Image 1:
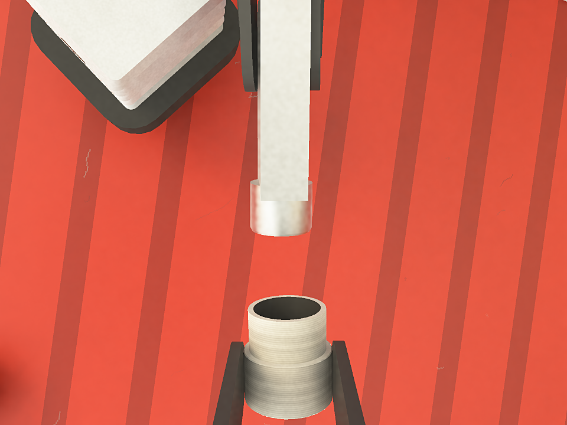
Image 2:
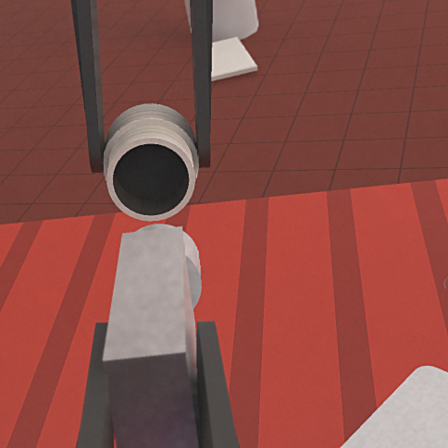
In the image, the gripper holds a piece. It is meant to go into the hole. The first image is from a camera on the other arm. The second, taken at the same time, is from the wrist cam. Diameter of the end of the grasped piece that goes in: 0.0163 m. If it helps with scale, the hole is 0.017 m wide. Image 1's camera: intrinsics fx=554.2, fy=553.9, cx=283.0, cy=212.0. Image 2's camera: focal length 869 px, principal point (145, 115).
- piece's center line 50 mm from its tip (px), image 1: (282, 32)

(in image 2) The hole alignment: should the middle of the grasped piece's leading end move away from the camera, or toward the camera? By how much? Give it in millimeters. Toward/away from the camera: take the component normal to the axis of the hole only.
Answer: toward, 11.0 mm

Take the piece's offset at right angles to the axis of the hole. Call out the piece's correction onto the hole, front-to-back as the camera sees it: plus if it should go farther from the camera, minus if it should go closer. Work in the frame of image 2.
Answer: -11.0 mm
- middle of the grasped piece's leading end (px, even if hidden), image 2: (160, 259)
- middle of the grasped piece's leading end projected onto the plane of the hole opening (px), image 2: (158, 225)
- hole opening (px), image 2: (150, 180)
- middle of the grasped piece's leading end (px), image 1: (281, 229)
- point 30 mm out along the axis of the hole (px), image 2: (151, 233)
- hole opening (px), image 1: (287, 307)

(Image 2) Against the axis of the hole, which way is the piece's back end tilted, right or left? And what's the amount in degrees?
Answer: left, 2 deg
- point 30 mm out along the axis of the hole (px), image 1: (284, 189)

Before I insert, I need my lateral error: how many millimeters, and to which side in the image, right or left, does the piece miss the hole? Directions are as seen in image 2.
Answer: 1.5 mm, right

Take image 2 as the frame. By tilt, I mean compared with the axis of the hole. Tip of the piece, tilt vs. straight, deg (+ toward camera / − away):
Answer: -2°

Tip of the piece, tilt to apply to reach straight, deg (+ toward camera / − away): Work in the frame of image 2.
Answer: 2°
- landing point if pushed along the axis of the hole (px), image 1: (282, 293)
